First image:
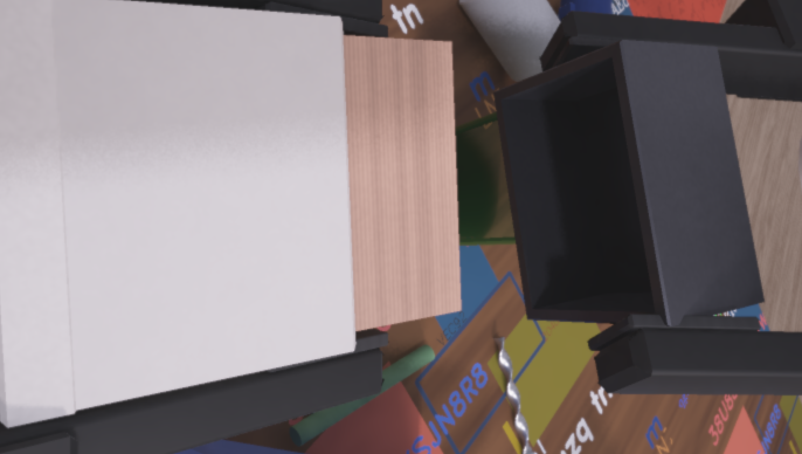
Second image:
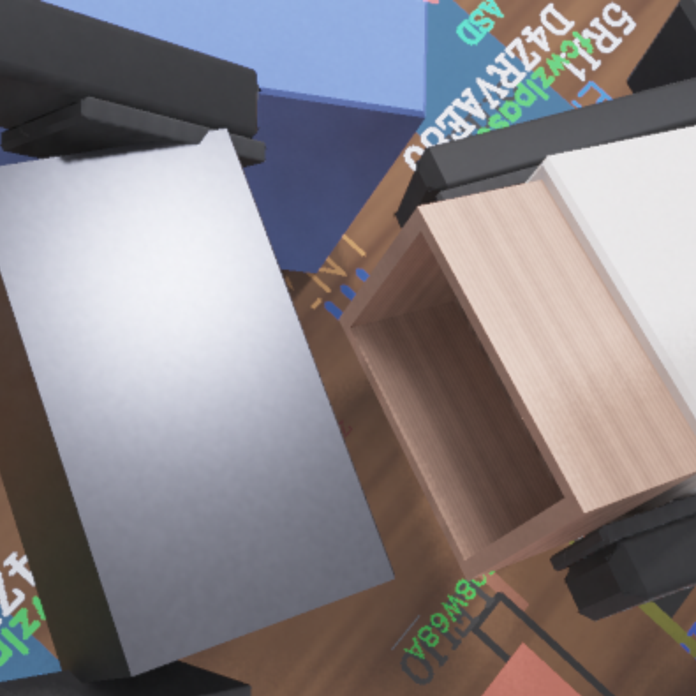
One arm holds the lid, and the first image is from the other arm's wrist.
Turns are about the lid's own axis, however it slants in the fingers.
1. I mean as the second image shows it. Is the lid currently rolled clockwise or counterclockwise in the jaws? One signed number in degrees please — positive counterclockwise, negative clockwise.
17
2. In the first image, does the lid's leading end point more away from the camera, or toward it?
Toward
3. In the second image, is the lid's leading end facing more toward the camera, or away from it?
Away
